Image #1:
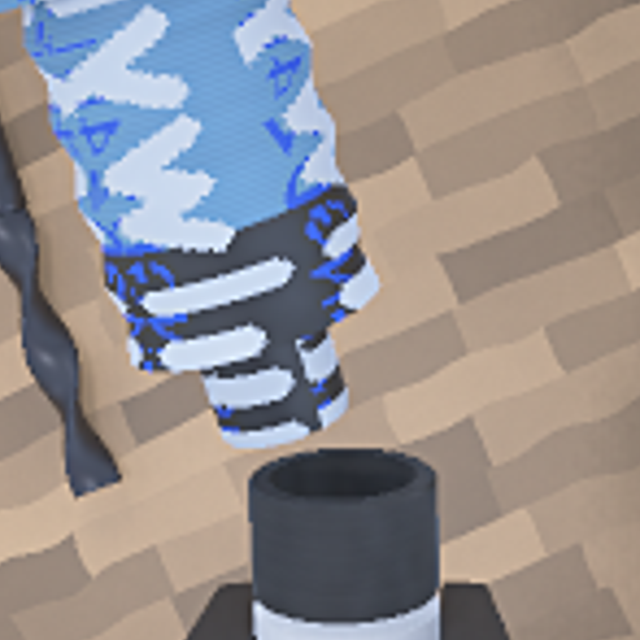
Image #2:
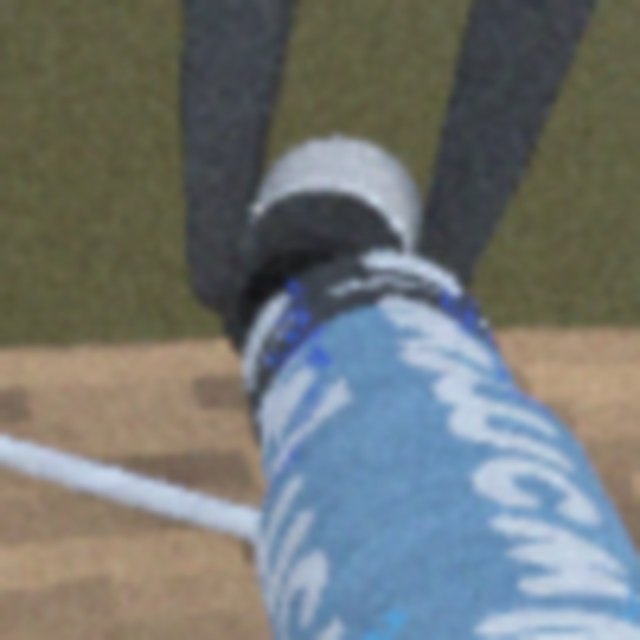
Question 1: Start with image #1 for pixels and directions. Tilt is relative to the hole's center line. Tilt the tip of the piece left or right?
Left
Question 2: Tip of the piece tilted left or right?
Right
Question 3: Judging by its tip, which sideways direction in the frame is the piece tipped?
Right
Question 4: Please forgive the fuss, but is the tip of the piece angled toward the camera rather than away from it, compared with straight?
No
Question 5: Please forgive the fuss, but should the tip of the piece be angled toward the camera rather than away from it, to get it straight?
Yes
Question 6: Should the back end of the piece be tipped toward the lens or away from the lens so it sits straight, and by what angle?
Away from the lens, 3°
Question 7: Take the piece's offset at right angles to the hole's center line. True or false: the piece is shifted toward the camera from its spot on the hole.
True
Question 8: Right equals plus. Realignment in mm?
4 mm
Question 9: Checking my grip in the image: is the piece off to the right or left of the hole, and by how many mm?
Left, 4 mm
